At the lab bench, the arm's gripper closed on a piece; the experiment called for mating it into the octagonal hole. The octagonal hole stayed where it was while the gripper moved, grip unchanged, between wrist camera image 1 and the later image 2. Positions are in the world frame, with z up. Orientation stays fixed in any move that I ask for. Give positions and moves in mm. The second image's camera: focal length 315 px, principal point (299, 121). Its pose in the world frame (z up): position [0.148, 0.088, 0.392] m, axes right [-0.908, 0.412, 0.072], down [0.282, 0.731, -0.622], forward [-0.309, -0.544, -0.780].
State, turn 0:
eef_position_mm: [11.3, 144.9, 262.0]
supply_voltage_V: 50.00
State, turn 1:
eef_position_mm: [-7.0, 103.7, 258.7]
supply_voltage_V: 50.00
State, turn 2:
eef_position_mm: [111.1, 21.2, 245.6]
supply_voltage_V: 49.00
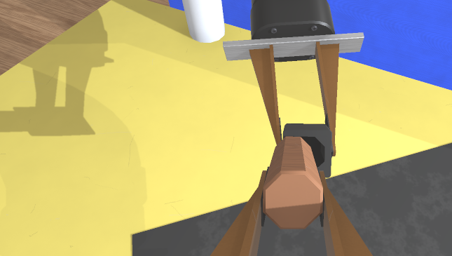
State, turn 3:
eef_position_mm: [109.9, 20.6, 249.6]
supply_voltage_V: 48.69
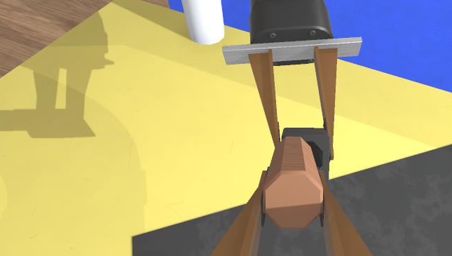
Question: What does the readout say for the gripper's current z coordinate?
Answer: 249.6
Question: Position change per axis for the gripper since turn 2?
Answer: [-1.2, -0.6, 4.0]
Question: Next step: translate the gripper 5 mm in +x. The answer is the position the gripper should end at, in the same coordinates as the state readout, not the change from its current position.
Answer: [114.9, 20.6, 249.6]
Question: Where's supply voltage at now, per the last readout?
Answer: 48.69 V
